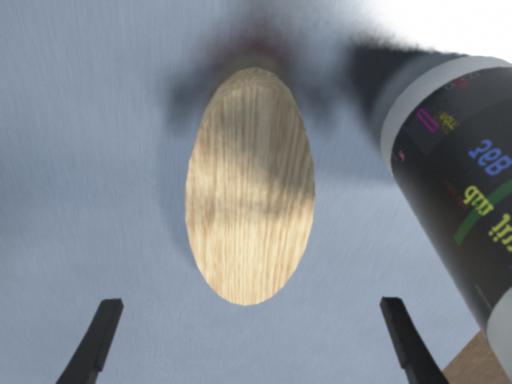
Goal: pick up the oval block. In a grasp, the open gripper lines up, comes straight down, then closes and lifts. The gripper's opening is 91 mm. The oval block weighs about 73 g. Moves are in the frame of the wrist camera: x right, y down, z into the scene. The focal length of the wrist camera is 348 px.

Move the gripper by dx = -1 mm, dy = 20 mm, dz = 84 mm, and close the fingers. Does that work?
No

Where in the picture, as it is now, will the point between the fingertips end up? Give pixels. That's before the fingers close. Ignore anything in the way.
[251, 289]

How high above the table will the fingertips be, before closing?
10 mm

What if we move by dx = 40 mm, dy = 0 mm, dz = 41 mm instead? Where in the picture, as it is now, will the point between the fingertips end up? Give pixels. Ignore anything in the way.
[338, 273]

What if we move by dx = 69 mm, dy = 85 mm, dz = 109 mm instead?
[357, 377]
